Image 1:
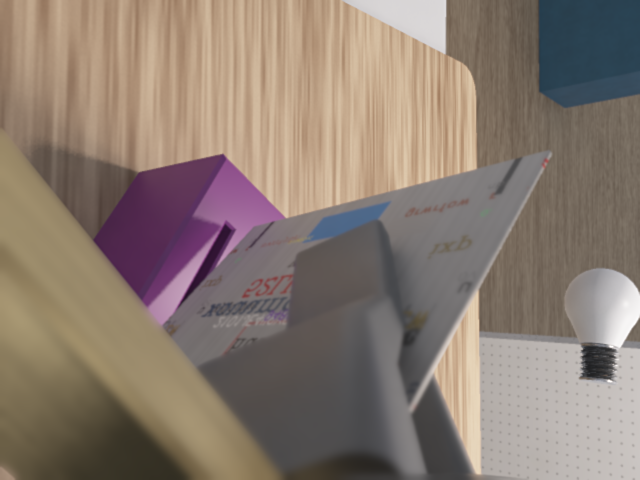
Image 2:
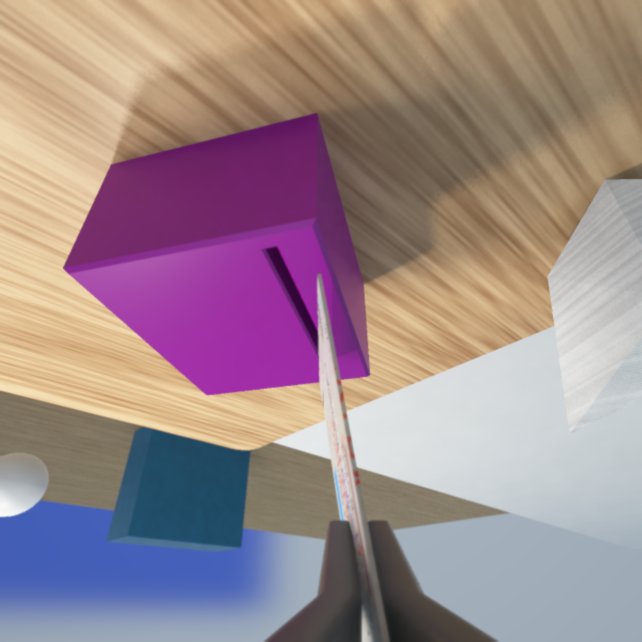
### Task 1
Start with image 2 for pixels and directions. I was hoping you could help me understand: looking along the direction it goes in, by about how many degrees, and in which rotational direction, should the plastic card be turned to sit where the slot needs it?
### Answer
14° counterclockwise
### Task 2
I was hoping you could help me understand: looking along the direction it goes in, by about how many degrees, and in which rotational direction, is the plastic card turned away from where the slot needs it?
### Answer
14° clockwise
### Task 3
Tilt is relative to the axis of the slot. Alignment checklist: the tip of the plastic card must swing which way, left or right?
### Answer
right
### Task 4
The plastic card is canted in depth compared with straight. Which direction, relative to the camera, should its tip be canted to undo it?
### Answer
Toward the camera
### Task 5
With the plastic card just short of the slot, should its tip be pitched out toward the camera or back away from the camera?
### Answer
Out toward the camera
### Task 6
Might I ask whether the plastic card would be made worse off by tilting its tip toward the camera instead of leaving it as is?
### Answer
No
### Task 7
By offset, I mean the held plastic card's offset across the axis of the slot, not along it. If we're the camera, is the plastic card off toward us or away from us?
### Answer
away from us
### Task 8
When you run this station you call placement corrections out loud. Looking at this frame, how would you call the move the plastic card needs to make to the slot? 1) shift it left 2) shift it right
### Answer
1
